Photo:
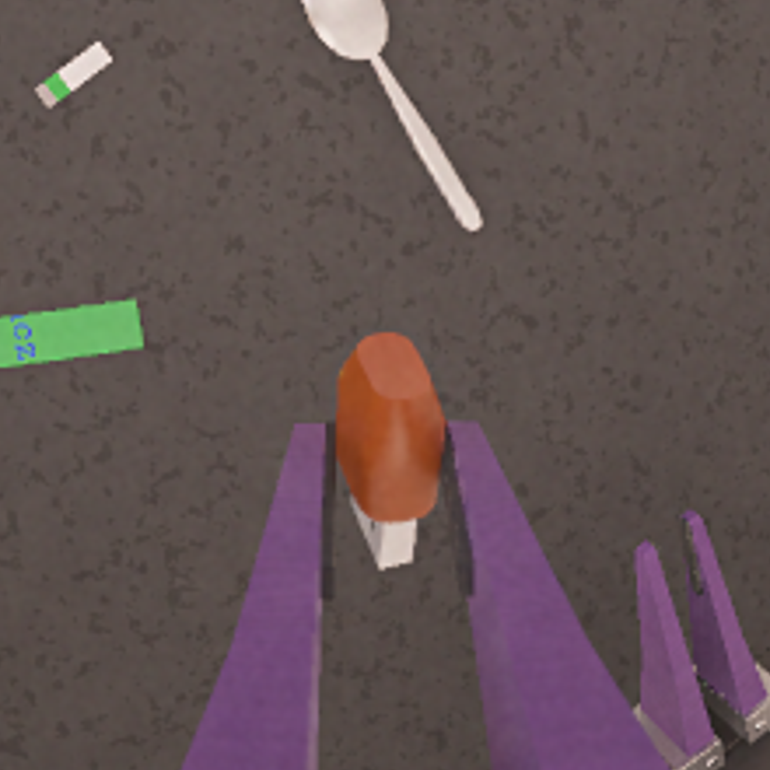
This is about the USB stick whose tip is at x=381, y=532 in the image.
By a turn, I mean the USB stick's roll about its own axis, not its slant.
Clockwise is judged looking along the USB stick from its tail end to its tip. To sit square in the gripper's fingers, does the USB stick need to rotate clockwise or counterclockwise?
clockwise
